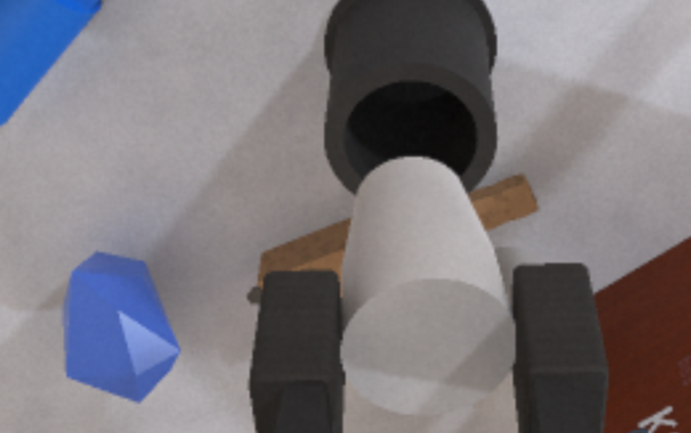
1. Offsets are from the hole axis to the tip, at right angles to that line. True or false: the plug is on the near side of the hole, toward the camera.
True

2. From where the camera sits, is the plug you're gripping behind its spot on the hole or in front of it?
In front

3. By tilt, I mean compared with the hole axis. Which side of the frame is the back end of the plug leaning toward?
Right

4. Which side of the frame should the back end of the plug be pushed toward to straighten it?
Left
